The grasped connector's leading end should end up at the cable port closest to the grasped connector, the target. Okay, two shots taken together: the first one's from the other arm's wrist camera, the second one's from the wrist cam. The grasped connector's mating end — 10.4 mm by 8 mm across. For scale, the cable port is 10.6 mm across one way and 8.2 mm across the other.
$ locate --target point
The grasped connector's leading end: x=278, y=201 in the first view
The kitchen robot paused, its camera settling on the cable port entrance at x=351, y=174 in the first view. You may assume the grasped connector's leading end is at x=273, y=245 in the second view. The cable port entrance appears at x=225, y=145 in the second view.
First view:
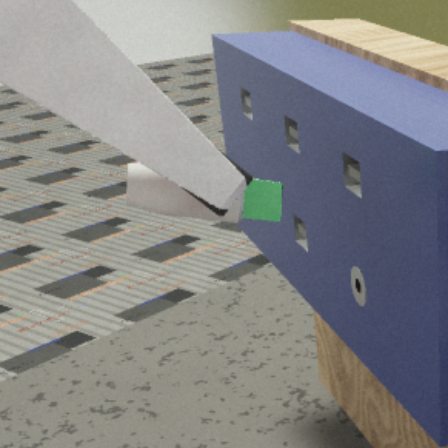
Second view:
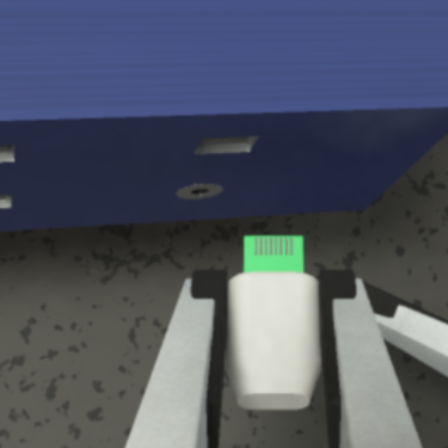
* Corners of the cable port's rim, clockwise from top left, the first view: x=342, y=151, x=359, y=162, x=361, y=198, x=344, y=186
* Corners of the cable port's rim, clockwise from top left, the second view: x=201, y=138, x=258, y=136, x=248, y=151, x=193, y=153
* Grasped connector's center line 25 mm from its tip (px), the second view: x=273, y=377
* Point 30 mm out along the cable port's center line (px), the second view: x=245, y=305
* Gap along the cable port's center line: 19.2 mm
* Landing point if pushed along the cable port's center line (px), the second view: x=260, y=147
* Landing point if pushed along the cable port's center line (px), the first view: x=363, y=190

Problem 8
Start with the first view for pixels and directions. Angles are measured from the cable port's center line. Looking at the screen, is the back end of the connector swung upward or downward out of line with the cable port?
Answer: upward

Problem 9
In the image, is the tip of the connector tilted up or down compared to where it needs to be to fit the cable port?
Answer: down

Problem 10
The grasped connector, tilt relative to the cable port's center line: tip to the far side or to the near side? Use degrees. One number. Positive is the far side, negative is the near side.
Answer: -7

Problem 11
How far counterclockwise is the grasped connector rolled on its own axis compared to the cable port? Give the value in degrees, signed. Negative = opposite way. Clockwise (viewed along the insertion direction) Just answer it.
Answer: 13

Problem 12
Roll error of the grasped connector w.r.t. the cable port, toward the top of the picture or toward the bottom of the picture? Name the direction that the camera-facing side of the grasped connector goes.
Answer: Up

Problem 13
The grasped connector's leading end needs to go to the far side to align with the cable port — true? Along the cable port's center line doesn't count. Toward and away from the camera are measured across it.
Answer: Yes

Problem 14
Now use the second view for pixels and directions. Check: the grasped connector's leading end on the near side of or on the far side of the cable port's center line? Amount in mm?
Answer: Far side, 3.5 mm

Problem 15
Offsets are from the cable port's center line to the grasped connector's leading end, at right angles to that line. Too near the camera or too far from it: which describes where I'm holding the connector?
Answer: Too far from it.
